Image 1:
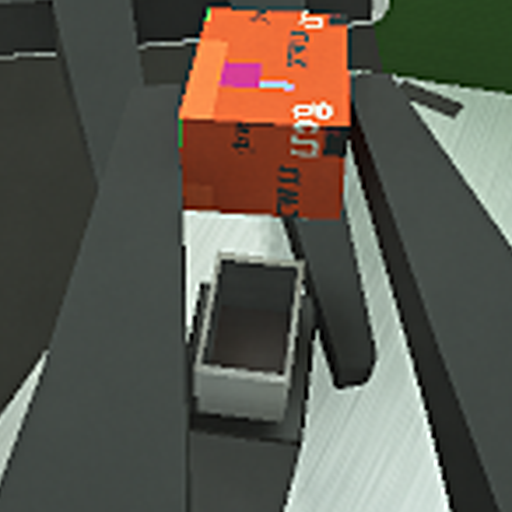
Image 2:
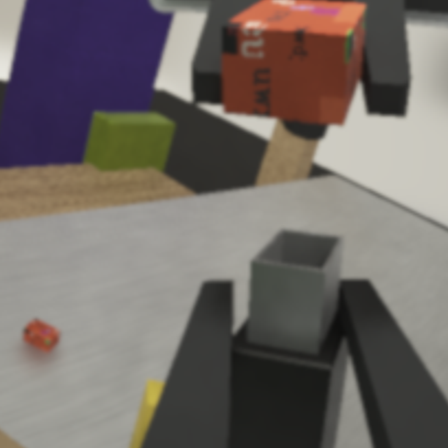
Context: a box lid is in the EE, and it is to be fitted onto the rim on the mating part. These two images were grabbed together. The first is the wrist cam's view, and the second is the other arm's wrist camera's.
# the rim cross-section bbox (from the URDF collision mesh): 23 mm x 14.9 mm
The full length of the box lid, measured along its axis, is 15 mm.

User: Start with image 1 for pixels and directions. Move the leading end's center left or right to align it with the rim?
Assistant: Left
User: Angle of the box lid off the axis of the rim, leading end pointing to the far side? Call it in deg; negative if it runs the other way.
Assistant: -16
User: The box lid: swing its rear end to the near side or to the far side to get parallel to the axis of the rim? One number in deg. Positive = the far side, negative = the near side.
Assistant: -16
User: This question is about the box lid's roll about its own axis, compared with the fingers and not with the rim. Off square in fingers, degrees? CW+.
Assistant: +9°
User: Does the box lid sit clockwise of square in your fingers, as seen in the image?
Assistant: Yes
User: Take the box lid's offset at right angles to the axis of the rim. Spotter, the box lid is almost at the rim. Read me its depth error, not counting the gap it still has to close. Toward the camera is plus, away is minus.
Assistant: -9.0 mm
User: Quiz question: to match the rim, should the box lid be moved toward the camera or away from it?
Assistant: Toward it
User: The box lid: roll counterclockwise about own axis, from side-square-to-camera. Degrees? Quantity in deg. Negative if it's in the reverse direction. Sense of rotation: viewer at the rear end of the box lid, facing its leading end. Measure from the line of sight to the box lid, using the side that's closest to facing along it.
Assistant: -3
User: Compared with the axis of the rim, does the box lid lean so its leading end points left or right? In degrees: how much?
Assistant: Right, 1°
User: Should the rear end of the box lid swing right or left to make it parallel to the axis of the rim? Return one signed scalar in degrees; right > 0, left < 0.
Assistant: 1
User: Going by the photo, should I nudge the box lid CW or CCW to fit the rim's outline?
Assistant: Nudge it 2° CW.
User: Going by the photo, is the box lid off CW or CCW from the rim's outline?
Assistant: It's off 2° CCW.
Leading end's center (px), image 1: (268, 151)
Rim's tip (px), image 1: (251, 315)
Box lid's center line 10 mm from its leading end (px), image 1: (270, 92)
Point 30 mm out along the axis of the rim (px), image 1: (257, 216)
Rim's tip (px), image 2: (301, 248)
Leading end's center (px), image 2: (299, 92)
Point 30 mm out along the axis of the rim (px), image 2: (310, 105)
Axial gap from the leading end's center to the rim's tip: 33.0 mm
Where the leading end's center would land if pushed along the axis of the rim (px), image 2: (289, 262)
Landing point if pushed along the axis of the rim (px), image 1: (260, 269)
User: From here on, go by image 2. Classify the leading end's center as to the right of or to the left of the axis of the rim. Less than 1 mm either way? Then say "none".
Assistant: Left
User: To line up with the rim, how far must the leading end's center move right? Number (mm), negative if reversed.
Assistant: 2.2
